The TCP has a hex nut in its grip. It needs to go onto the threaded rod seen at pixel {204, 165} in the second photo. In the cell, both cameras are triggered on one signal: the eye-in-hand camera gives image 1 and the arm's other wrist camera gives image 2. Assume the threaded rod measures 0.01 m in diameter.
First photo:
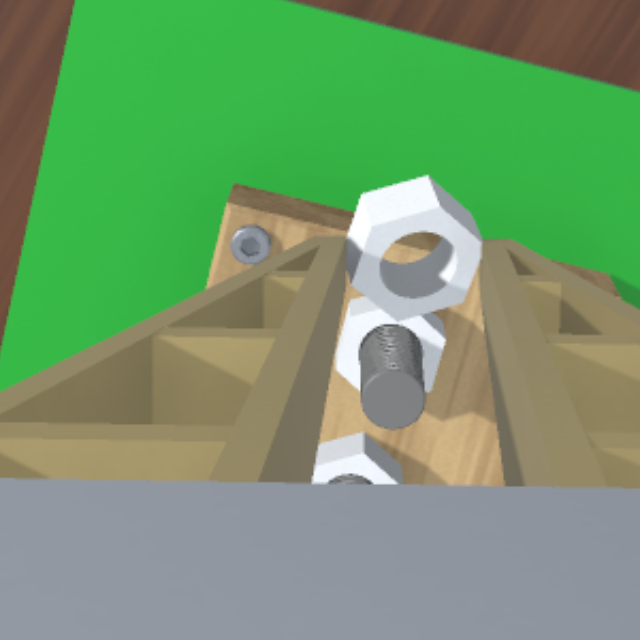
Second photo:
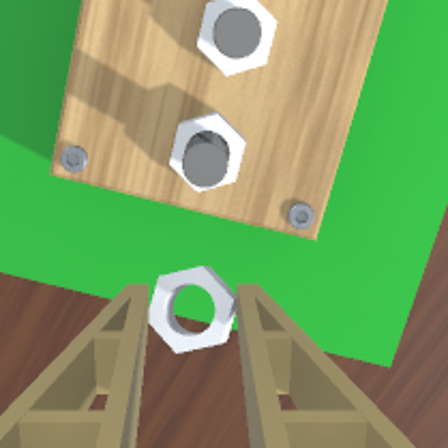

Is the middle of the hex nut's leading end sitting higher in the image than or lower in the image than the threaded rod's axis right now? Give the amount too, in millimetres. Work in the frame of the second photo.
29 mm lower

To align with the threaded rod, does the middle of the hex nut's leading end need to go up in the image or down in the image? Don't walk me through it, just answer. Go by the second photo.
up

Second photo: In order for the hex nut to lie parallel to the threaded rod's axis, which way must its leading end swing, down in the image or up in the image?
up

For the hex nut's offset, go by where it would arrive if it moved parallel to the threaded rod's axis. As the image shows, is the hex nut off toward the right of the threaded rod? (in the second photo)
No

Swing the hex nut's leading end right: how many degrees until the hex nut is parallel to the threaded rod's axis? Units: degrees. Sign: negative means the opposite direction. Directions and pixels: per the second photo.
-9

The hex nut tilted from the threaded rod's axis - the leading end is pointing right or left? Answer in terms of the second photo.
right

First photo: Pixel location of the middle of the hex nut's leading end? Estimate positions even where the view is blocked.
(406, 231)

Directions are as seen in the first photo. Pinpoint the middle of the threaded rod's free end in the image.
(393, 400)

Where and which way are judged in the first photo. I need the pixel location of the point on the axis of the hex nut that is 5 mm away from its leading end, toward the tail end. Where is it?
(413, 251)

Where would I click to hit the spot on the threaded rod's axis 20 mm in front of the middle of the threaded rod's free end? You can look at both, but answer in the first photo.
(396, 460)

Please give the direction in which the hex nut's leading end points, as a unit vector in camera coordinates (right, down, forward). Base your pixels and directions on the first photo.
[-0.21, -0.48, 0.85]

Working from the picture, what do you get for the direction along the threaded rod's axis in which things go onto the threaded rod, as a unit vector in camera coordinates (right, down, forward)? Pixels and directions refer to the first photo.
[-0.06, -0.22, 0.97]

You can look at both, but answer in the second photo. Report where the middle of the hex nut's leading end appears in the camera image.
(197, 308)

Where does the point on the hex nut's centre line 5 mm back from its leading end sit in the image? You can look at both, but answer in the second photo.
(192, 309)

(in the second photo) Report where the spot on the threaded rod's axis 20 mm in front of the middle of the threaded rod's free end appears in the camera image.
(201, 180)

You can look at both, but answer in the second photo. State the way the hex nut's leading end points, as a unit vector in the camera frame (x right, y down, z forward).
[0.20, -0.04, 0.98]

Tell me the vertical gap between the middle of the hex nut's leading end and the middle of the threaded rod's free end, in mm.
9

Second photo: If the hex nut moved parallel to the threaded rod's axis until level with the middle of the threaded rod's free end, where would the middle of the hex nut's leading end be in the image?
(199, 295)

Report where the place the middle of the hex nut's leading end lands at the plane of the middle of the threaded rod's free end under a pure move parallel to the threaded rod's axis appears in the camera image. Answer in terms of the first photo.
(404, 213)
